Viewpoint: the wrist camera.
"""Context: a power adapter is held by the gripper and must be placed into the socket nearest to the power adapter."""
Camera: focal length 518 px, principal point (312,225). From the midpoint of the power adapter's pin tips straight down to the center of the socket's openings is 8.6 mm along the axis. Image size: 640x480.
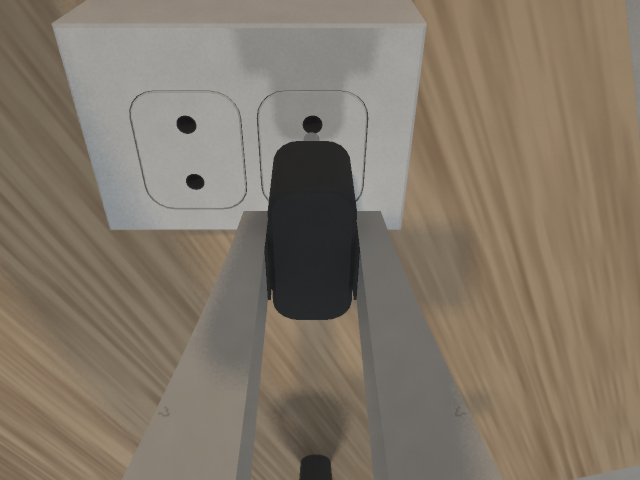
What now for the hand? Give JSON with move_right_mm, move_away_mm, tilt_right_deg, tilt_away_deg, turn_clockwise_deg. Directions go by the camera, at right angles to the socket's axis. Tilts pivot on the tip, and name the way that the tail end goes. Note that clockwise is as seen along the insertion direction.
{"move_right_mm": 0.3, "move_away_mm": -0.1, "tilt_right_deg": 0, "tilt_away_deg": 0, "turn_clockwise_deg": 0}
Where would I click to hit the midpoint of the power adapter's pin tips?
(311,169)
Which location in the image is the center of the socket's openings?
(312,154)
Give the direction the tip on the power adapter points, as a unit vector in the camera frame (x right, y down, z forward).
[-0.01, -0.59, 0.81]
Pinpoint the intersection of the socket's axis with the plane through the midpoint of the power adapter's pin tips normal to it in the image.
(312,168)
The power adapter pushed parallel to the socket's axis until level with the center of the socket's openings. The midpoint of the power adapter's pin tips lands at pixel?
(311,154)
